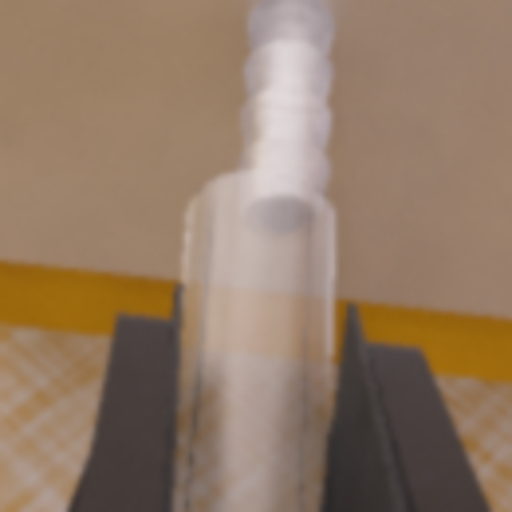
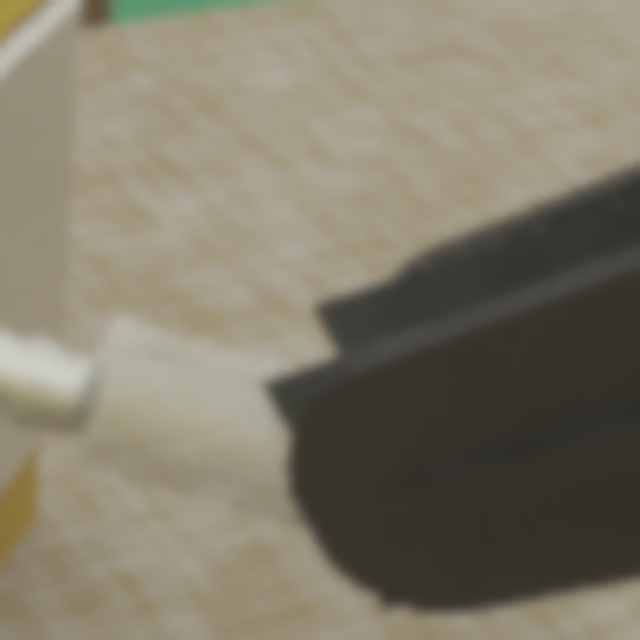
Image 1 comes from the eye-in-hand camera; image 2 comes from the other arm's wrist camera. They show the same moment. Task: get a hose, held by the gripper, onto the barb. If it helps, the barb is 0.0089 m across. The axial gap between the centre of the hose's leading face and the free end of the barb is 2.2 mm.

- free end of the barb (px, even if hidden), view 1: (281, 218)
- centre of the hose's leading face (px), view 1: (261, 216)
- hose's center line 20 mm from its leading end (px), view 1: (250, 399)
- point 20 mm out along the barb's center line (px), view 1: (271, 397)
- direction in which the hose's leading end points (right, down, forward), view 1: [0.08, -0.71, 0.69]
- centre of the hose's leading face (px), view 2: (105, 392)
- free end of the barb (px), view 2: (89, 399)
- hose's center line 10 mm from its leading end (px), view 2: (208, 421)
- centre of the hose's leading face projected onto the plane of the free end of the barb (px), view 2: (82, 386)
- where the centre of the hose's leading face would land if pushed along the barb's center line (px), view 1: (262, 198)
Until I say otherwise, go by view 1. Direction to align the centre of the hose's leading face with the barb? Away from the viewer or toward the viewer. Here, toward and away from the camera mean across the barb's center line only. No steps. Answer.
away
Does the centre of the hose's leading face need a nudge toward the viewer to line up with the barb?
no
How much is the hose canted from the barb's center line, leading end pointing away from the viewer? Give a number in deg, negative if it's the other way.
-0.1
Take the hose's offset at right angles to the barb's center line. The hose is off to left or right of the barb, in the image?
Left
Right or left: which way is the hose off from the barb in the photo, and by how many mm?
Left, 2 mm
